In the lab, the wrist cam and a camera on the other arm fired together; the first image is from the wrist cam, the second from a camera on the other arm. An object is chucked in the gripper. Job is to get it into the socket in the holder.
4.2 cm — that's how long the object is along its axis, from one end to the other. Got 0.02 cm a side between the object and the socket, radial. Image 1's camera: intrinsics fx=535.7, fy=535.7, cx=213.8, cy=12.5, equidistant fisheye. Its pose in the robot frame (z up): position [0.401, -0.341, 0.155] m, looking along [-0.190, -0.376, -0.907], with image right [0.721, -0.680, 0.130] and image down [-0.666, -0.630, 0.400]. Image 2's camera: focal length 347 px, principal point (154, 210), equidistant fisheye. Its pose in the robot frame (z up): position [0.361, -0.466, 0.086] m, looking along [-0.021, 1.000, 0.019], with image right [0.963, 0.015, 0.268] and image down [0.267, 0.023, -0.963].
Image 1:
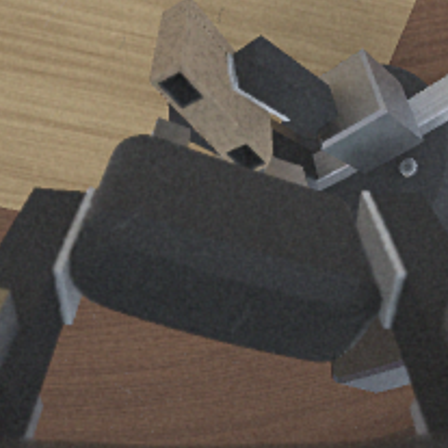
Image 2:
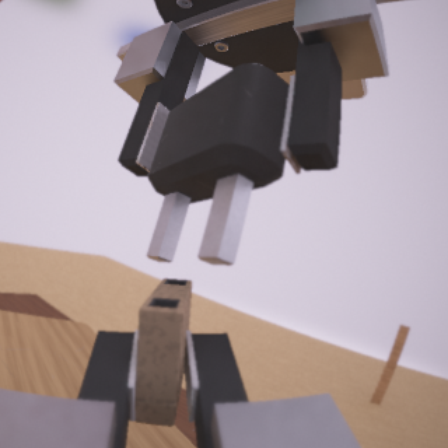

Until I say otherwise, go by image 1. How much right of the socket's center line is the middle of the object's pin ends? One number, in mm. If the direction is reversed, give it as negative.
+2.4
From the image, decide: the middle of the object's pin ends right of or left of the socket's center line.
Right
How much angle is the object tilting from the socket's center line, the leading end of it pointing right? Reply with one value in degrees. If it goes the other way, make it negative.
0
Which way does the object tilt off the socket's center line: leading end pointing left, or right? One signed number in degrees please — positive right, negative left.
0
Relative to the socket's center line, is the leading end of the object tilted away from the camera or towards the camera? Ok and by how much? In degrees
Away, 20°
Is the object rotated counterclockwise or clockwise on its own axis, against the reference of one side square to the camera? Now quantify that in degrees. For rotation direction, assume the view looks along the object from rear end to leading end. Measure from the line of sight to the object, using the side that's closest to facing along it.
Clockwise, 22°
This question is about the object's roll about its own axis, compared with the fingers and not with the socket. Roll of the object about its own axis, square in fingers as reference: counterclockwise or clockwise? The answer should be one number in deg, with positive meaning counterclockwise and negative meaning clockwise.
-20
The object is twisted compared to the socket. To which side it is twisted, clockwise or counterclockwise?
Counterclockwise
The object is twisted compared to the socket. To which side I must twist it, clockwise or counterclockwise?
Clockwise
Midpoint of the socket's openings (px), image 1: (215, 126)
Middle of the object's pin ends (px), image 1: (227, 151)
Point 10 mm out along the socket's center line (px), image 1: (213, 165)
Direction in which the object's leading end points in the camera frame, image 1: [0.02, -0.22, 0.98]
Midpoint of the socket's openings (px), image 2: (171, 290)
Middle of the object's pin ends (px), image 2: (183, 261)
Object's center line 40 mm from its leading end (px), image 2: (225, 104)
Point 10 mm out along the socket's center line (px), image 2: (174, 244)
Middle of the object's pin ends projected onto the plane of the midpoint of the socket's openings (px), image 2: (180, 292)
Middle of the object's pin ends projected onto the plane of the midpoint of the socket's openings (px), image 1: (227, 125)
